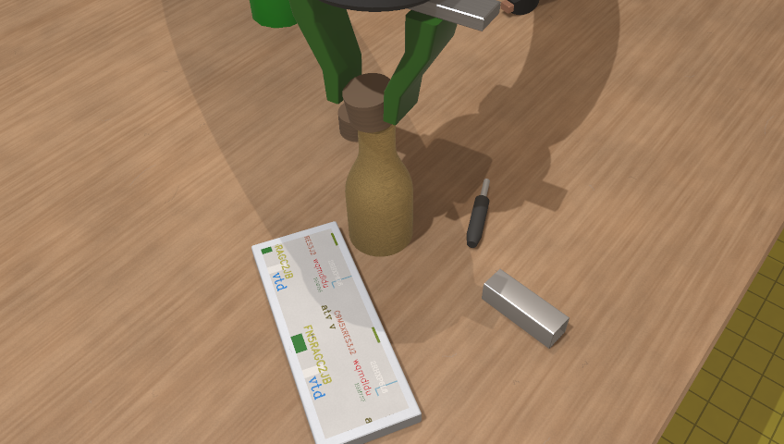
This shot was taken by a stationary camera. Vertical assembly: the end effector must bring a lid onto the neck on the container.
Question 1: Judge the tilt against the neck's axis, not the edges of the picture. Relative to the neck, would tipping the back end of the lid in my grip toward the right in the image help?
Yes

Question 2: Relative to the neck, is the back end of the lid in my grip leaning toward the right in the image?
No

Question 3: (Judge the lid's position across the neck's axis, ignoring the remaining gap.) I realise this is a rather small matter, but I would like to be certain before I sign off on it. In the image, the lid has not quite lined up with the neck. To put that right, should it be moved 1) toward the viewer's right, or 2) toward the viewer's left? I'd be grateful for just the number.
1

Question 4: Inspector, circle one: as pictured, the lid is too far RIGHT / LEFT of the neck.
Left

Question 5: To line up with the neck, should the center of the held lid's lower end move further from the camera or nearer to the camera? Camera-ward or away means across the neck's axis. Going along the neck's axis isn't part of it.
Further

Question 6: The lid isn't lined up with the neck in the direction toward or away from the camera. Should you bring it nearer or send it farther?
Farther

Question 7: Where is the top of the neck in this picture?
[376, 121]

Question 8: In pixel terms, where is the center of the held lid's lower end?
[373, 115]

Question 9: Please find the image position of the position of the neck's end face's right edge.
[395, 120]

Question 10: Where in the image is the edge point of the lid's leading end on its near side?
[374, 132]

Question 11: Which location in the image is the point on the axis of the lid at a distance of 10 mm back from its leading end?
[370, 100]

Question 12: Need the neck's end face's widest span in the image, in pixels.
38

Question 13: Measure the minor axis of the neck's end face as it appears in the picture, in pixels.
25

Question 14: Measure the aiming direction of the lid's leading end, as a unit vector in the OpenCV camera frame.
[0.15, 0.62, 0.77]

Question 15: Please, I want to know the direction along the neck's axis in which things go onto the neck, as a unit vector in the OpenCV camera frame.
[0.01, 0.66, 0.75]

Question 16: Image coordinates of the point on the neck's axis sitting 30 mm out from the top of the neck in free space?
[374, 74]

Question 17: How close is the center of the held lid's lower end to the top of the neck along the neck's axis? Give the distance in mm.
8.8 mm

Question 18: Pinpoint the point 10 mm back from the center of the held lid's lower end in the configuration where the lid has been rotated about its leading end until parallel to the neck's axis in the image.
[373, 99]
